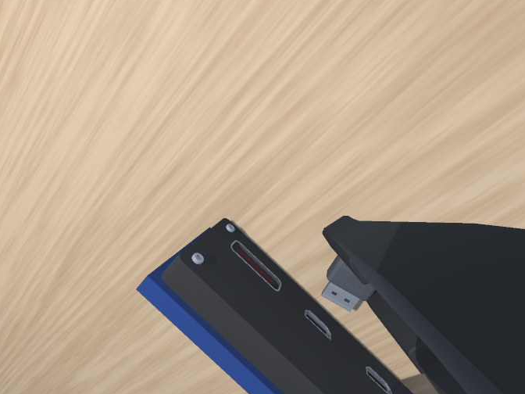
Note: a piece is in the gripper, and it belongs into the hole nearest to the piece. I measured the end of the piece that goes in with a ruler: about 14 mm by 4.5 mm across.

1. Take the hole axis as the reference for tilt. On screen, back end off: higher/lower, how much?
Higher, 14°
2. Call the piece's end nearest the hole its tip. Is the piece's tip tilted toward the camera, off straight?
No.
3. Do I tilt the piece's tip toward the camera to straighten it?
Yes.
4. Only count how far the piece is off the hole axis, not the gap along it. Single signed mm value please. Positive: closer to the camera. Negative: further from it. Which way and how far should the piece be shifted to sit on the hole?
7.9
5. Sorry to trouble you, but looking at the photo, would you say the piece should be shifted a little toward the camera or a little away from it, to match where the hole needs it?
toward
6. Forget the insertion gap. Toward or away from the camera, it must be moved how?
Toward the camera
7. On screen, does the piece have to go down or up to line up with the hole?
Down
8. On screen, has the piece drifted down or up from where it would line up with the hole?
Up
